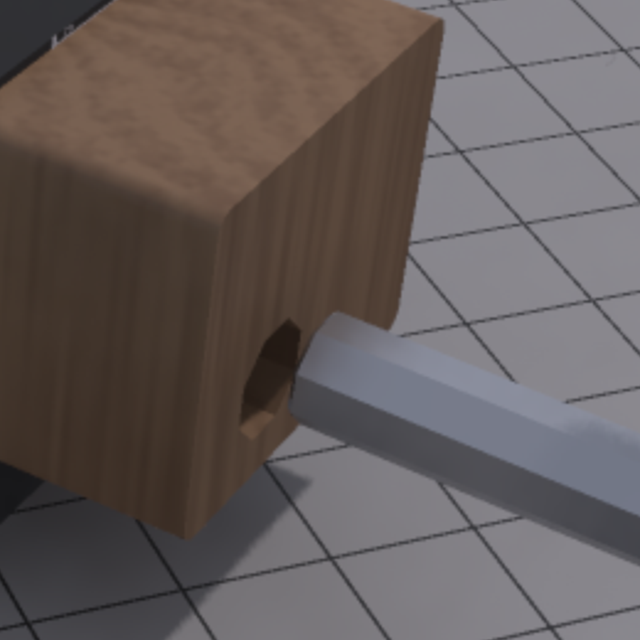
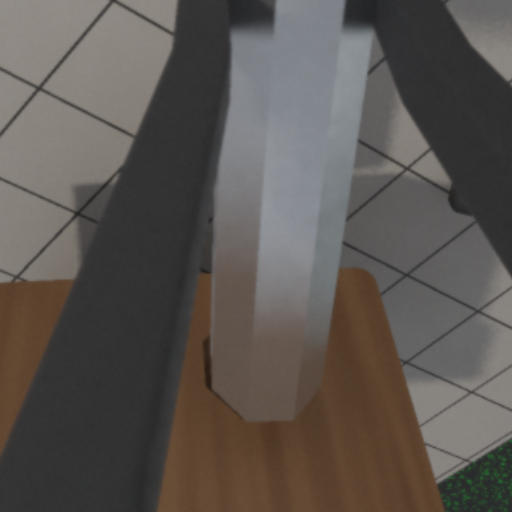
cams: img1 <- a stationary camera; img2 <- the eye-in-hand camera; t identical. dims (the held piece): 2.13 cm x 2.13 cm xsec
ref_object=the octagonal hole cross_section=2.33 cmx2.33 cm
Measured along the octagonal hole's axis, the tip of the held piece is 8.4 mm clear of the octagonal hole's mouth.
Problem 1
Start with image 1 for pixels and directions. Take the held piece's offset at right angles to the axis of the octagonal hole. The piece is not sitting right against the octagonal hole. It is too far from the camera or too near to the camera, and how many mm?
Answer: Too near to the camera, by 4 mm.

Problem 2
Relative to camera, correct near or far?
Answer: Far

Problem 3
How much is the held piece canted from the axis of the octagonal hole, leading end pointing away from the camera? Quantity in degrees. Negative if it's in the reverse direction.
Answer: 0
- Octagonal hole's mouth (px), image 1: (270, 379)
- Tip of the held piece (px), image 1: (313, 365)
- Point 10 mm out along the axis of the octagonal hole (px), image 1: (316, 398)
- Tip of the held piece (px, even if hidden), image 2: (263, 369)
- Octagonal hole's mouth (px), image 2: (258, 360)
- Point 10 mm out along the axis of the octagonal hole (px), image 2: (260, 332)
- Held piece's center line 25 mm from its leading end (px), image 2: (270, 288)
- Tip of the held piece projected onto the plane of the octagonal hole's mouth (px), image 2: (261, 393)
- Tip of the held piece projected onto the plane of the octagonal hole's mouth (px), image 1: (274, 350)
